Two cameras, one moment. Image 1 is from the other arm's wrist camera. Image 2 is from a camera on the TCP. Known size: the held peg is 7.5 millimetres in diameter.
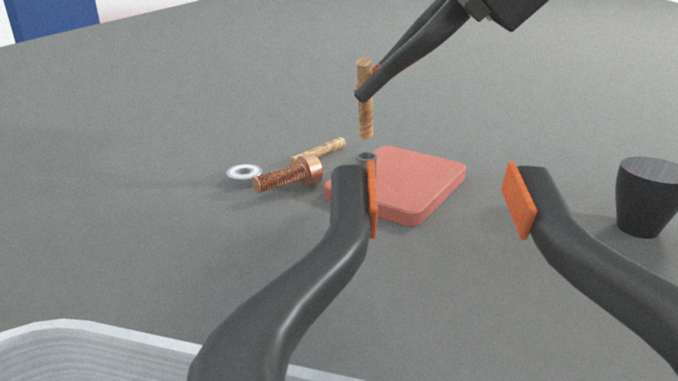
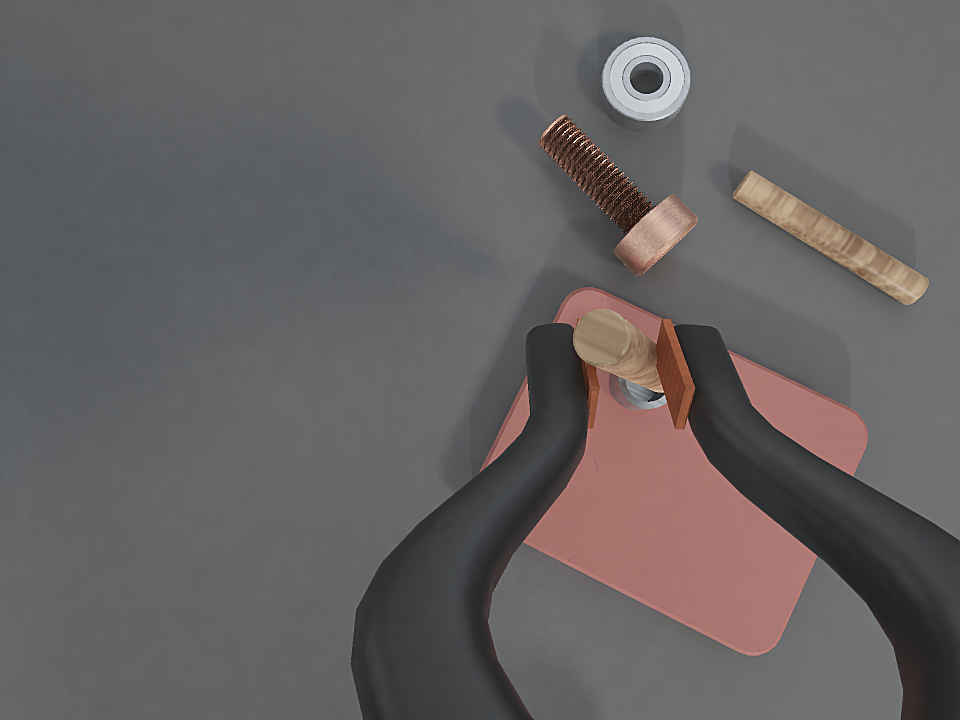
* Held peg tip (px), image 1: [366, 135]
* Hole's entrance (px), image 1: [366, 155]
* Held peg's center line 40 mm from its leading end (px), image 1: [364, 75]
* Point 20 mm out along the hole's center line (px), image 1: [367, 122]
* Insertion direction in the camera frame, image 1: [-0.01, 0.89, 0.46]
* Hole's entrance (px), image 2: [647, 379]
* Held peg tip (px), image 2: [661, 373]
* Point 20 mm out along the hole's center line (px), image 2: [670, 372]
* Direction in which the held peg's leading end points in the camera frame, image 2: [0.40, 0.11, 0.91]
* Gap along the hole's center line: 12.2 mm
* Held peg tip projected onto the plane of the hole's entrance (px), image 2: [648, 377]
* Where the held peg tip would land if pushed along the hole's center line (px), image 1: [365, 155]

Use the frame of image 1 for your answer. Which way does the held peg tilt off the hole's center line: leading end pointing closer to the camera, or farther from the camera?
Farther

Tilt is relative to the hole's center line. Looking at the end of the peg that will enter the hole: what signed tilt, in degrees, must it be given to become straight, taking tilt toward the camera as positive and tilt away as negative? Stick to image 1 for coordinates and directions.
21°

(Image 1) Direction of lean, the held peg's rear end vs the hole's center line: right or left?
Left

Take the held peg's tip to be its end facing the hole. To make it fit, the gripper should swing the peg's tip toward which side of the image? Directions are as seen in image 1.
Left
